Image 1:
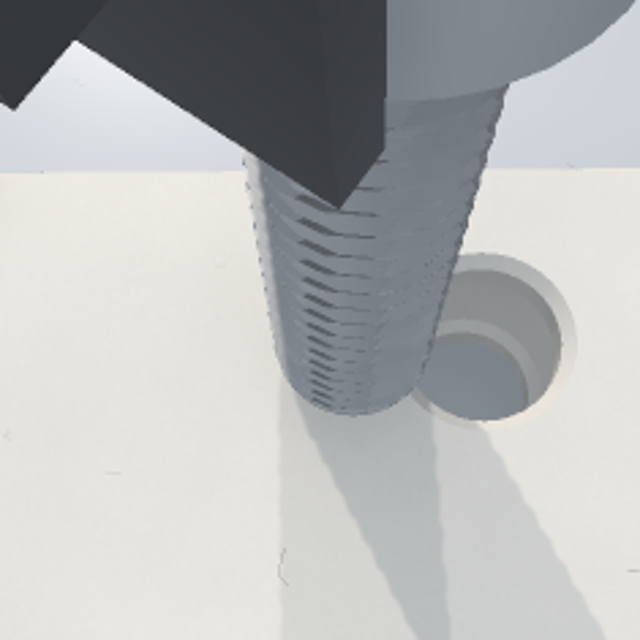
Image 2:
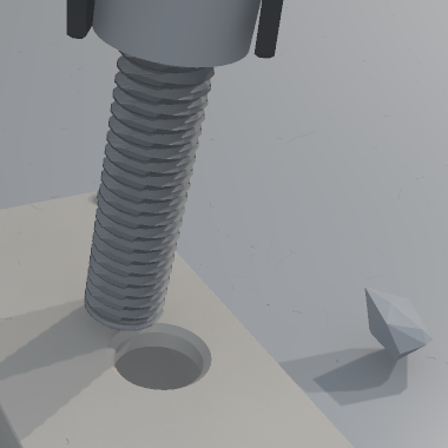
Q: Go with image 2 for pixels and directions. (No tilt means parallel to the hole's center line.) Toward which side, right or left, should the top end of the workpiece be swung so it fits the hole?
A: left

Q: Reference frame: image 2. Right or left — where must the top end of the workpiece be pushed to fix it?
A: It must be pushed to the left.

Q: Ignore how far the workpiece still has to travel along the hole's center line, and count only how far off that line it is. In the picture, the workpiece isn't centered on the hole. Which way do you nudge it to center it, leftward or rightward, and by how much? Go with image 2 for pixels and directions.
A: Rightward, 9.4 mm

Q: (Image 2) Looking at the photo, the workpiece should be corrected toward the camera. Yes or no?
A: Yes

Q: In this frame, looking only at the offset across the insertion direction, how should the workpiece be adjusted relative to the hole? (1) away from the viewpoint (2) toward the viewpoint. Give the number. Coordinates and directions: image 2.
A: 2

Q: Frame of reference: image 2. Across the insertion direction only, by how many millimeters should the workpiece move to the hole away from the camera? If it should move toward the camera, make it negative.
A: -14.3 mm
